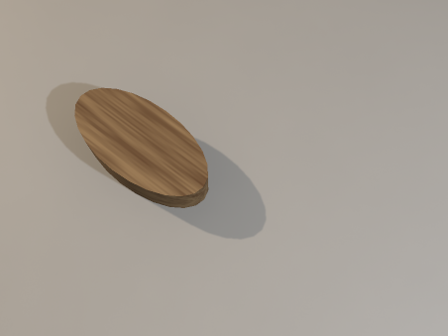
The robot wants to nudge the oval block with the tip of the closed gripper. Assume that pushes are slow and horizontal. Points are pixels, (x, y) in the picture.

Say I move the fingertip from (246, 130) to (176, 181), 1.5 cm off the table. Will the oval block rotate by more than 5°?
Yes
